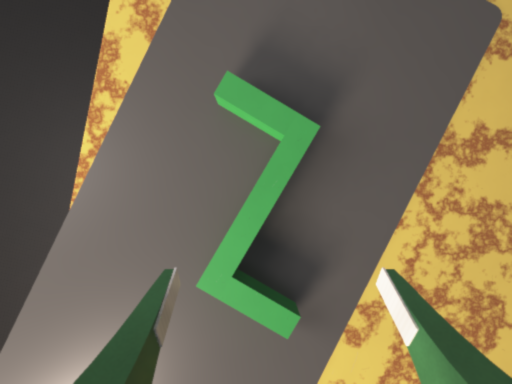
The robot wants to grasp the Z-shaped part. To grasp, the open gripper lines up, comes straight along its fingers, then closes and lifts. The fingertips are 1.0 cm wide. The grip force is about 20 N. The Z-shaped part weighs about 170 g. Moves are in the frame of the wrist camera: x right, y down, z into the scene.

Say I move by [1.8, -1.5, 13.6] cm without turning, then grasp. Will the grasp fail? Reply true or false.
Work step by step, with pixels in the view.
Open fingertips: [243, 210] and [326, 210]
Their height above the table: 0.8 cm
Way in: a finger hits the Z-shaped part at [242, 231].
Answer: true

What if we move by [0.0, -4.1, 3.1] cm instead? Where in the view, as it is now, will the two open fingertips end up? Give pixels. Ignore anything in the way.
[197, 175] and [349, 175]

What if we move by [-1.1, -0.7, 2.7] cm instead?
[174, 244] and [331, 244]

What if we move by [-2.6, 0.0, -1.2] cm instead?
[90, 287] and [319, 287]

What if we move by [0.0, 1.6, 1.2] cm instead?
[187, 302] and [365, 302]
